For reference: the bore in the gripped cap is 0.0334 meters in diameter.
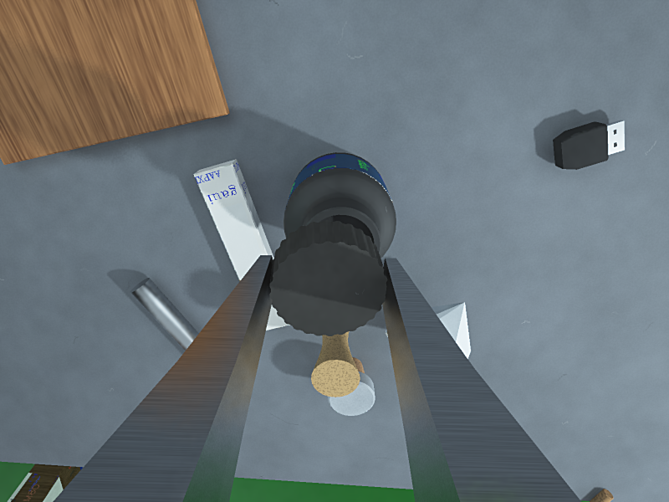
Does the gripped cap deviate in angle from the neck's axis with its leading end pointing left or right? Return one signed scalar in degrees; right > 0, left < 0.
-4
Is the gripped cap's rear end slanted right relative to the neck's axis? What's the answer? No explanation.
yes
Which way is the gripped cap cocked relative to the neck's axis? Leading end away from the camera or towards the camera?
towards
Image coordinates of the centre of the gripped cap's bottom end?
(326, 268)
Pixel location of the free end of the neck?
(340, 246)
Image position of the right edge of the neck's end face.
(379, 246)
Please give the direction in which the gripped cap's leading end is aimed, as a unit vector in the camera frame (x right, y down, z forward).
[-0.06, -0.52, 0.85]
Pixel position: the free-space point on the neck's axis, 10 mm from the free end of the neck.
(341, 257)
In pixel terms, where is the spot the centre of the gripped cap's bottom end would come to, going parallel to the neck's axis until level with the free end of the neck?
(327, 246)
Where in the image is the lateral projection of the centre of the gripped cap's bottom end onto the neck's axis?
(341, 268)
